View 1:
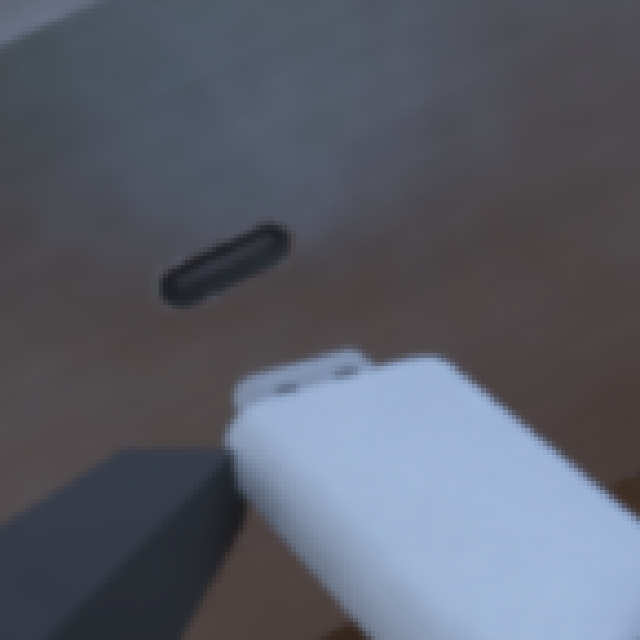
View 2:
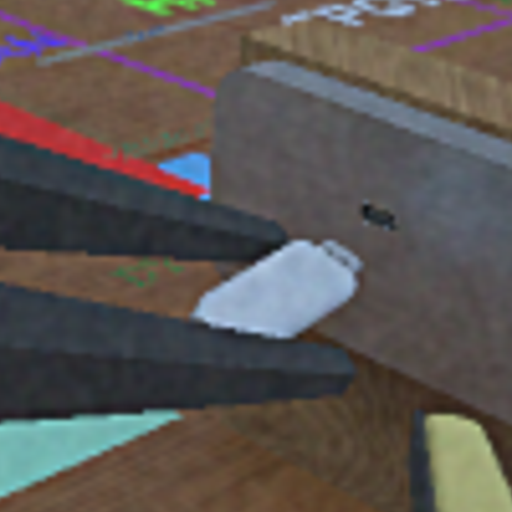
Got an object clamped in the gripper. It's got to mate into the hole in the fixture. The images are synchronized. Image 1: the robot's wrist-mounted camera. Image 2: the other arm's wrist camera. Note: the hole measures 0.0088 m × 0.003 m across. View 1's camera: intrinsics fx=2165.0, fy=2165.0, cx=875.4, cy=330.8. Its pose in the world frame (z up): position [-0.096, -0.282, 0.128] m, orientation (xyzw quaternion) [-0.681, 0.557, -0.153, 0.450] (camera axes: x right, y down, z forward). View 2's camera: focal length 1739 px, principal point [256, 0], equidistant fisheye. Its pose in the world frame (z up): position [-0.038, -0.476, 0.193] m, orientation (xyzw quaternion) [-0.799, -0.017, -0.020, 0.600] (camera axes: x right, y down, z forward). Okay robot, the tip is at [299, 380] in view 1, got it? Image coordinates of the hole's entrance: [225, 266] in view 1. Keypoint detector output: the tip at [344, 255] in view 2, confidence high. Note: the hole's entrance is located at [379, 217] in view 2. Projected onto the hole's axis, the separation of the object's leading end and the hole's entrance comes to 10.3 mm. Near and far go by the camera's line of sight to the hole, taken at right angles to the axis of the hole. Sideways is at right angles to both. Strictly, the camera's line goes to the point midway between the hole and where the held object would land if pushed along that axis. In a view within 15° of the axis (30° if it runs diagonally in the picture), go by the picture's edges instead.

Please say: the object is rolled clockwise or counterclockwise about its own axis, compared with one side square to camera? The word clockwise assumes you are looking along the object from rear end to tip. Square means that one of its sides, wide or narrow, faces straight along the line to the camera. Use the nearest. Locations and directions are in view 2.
Counterclockwise
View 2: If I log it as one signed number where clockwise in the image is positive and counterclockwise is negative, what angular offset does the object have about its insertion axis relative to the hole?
19°
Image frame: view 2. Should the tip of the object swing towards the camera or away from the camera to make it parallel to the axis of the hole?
Towards
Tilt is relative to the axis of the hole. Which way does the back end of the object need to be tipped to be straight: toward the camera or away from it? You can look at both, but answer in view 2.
The back end needs to be tipped away from the camera.
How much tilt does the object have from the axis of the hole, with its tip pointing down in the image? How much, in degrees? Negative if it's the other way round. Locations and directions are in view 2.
-7
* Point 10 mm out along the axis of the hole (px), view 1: [251, 332]
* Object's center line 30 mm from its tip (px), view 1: [517, 590]
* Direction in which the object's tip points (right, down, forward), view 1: [-0.57, -0.33, 0.75]
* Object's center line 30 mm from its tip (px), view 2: [250, 315]
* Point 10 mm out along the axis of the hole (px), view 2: [342, 231]
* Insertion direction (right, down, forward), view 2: [0.71, -0.16, 0.69]
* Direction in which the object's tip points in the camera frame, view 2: [0.56, -0.22, 0.80]
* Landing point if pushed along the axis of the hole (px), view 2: [382, 240]
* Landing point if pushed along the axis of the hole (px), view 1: [270, 310]
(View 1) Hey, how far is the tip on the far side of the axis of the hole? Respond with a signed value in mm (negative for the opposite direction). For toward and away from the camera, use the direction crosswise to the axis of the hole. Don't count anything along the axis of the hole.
4.0
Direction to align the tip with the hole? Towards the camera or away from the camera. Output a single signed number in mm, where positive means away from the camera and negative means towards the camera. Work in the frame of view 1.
-4.0
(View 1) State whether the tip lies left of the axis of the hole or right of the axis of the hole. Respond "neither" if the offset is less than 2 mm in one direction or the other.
neither
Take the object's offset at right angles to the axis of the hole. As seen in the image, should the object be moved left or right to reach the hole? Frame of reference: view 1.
Left
